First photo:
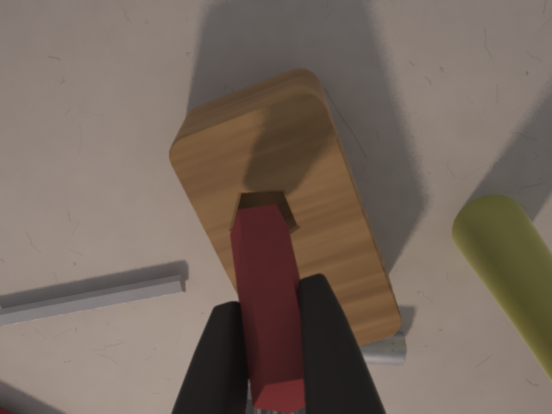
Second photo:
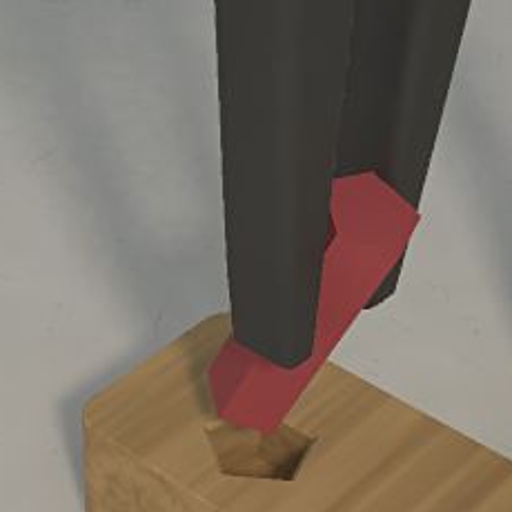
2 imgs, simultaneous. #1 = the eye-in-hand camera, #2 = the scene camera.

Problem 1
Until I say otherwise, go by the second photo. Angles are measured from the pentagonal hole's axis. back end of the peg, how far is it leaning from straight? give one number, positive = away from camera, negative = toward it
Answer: -11°
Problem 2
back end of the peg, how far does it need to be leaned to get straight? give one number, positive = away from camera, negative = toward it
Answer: +11°
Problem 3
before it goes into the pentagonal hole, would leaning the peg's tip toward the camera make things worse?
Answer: no
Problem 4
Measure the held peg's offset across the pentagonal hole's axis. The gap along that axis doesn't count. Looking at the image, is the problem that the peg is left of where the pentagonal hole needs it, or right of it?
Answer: It's left of it.
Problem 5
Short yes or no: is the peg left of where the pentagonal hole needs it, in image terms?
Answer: Yes
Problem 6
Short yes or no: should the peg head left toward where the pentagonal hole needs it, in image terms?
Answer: No
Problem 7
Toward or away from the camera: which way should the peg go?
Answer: Toward the camera
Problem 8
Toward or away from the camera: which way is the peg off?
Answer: Away from the camera
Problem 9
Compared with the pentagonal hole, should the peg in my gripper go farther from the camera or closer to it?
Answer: It should go closer to the camera.
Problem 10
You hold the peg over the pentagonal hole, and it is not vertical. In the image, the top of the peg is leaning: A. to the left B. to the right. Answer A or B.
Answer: B
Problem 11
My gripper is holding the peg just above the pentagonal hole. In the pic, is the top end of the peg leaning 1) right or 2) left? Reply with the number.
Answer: 1
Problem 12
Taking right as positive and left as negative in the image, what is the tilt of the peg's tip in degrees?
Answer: -18°
